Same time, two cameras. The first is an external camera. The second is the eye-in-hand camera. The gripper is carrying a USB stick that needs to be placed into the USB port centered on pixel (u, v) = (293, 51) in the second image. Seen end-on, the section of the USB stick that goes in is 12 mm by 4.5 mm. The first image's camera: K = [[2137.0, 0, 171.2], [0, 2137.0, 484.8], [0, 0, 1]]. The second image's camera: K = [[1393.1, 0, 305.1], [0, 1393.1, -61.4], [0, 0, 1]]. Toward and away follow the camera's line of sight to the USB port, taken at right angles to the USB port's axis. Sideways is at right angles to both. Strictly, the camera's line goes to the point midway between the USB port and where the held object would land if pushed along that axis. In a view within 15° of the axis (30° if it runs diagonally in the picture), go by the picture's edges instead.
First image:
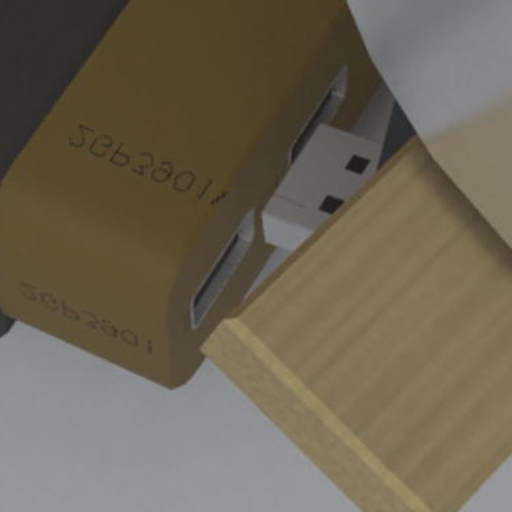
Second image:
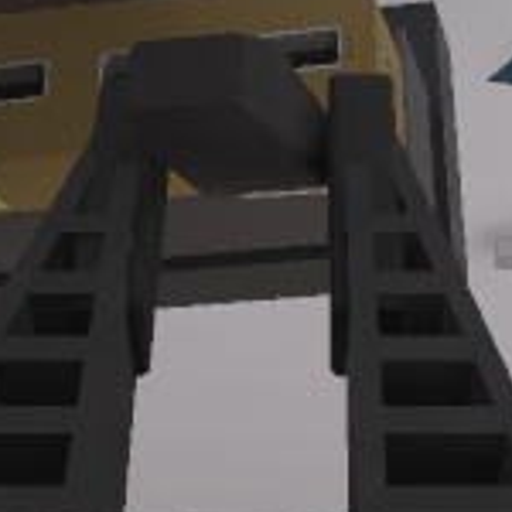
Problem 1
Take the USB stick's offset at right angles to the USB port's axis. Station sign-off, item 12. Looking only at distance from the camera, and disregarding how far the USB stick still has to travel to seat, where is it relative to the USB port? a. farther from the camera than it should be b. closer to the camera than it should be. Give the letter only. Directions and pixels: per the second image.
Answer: b
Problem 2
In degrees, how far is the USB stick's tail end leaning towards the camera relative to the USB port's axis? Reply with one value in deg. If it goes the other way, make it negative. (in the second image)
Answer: 5
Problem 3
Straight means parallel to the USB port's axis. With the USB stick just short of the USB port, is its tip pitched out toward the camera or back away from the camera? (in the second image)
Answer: Back away from the camera
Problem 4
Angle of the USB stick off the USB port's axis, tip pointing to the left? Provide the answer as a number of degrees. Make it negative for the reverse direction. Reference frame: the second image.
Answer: -3
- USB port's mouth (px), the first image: (223, 268)
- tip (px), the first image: (291, 181)
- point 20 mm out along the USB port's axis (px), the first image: (396, 344)
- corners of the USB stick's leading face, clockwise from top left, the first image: (319, 120), (322, 152), (263, 242), (259, 211)
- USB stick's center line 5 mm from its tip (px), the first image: (338, 198)
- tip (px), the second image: (288, 177)
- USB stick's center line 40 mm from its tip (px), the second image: (197, 82)
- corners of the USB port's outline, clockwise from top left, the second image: (248, 39), (337, 28), (339, 63), (248, 73)
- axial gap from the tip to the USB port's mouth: 0.84 cm
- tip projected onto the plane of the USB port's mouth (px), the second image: (303, 198)
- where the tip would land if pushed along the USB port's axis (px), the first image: (212, 148)
